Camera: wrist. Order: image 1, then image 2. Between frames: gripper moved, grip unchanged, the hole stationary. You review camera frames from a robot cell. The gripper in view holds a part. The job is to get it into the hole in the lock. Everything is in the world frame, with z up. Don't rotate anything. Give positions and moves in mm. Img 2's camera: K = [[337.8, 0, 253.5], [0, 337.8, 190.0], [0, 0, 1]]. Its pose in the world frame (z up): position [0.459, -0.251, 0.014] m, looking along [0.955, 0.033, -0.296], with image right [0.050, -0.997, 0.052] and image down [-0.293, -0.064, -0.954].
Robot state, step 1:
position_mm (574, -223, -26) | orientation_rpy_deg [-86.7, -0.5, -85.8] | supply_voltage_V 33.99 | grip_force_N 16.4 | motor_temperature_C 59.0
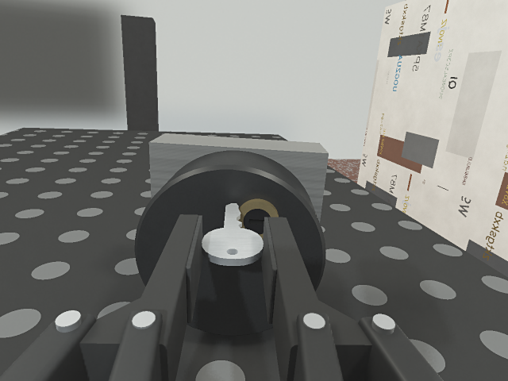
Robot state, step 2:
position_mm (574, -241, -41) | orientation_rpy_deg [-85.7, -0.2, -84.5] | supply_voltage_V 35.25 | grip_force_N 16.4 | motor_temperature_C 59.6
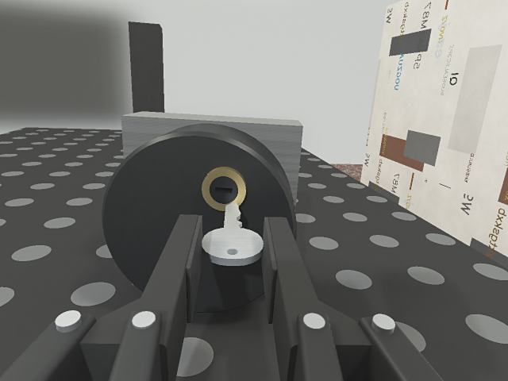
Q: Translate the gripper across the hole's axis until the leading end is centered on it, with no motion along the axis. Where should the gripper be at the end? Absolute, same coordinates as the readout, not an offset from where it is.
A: (574, -236, -34)
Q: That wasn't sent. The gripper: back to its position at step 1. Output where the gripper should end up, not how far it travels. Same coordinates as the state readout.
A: (574, -223, -26)
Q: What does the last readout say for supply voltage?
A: 35.25 V
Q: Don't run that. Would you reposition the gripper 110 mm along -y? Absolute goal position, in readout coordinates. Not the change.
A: (574, -351, -41)
